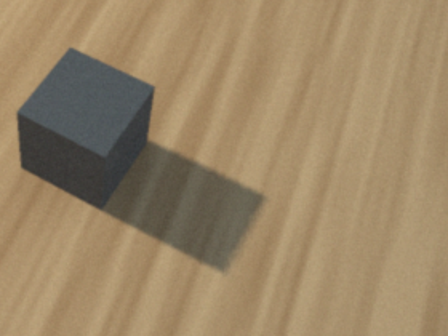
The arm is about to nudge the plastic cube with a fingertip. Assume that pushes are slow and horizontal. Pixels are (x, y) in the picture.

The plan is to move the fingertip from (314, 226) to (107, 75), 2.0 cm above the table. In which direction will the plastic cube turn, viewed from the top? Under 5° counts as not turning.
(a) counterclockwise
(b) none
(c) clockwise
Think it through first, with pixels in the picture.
In the picture, it goes mostly left.
The center of mass is at (85, 128). Projected to the push's height, it's at (86, 111).
The push's line passes above the center of mass.
Pushing left, above the center of mass, turns it counterclockwise.
Answer: a
